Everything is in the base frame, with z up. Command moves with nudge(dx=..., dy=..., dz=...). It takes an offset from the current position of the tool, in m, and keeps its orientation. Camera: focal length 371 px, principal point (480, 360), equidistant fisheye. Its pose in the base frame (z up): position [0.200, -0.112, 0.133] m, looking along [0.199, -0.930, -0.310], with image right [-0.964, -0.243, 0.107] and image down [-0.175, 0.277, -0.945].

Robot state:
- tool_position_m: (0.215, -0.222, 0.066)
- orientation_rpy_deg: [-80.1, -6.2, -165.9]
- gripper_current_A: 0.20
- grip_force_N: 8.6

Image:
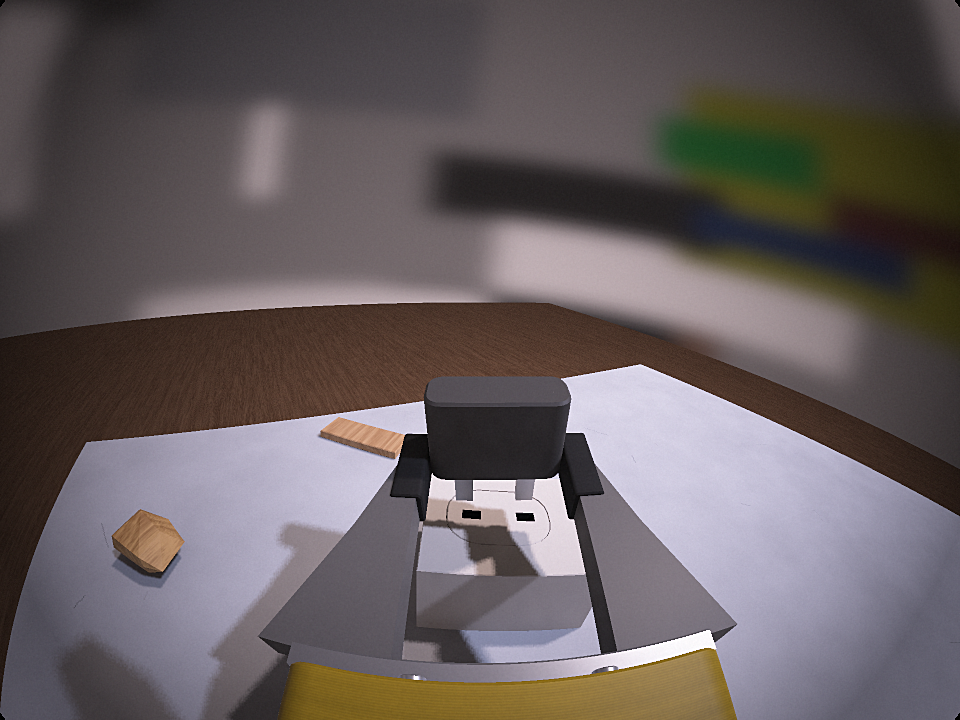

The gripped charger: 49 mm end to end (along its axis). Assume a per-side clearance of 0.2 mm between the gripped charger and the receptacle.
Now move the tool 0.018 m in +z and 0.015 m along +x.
nudge(dx=0.015, dy=0.000, dz=0.018)
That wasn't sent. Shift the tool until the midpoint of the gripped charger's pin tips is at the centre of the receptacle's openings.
nudge(dx=-0.003, dy=-0.005, dz=-0.013)
